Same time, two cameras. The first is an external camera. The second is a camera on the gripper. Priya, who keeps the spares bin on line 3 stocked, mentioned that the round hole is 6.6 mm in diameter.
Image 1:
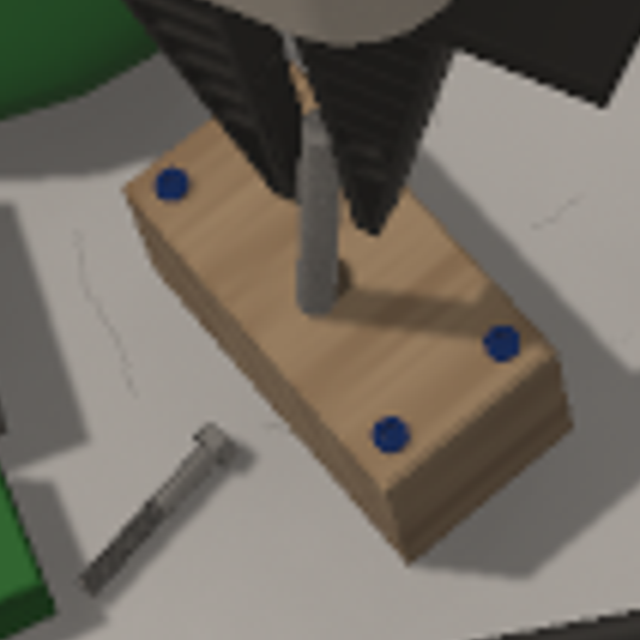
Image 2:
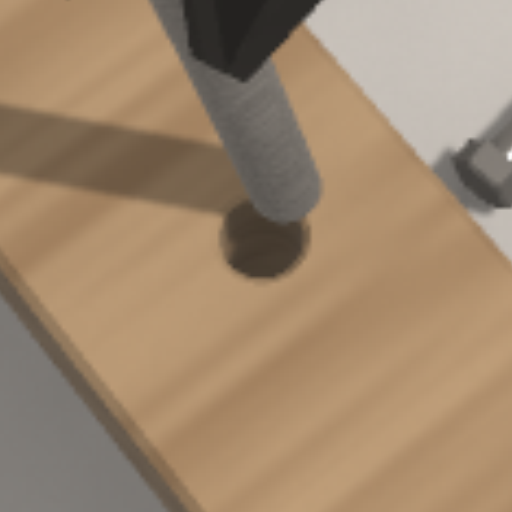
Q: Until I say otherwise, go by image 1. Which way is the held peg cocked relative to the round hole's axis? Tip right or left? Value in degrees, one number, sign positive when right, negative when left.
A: -7
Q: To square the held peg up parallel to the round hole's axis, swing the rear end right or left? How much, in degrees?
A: 7° left
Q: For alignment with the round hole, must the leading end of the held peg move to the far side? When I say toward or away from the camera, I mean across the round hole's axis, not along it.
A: yes
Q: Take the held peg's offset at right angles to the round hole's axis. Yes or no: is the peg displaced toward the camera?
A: Yes
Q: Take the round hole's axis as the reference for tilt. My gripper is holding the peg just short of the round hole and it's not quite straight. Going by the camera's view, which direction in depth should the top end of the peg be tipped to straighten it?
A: Away from the camera
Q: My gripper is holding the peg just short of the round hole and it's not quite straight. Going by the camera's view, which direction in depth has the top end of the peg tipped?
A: Toward the camera
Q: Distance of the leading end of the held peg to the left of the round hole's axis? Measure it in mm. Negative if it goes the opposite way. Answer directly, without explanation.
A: 2.9
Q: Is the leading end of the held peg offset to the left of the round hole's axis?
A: yes
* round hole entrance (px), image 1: (330, 276)
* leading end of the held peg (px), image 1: (315, 299)
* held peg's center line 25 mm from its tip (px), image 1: (318, 233)
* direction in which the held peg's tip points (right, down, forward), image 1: [-0.09, 0.54, 0.84]
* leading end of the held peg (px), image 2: (286, 189)
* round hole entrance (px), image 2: (261, 236)
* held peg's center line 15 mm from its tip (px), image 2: (252, 115)
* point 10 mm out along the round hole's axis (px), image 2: (257, 197)
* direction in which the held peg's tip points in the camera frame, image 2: [0.15, 0.40, 0.90]
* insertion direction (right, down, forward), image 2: [0.00, 0.35, 0.94]
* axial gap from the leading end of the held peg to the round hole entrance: 0.6 mm
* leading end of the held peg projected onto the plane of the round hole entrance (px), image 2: (286, 192)
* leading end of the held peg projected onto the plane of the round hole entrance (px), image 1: (316, 301)
